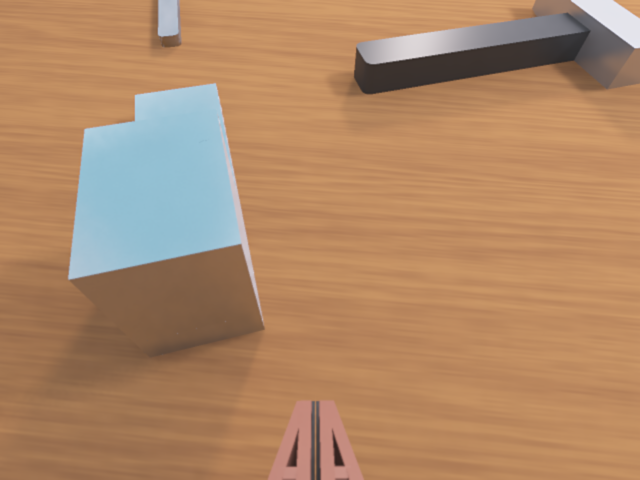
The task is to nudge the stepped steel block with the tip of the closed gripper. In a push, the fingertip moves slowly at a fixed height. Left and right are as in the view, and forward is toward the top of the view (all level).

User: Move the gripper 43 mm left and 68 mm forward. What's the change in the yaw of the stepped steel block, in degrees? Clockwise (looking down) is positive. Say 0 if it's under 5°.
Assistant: 0
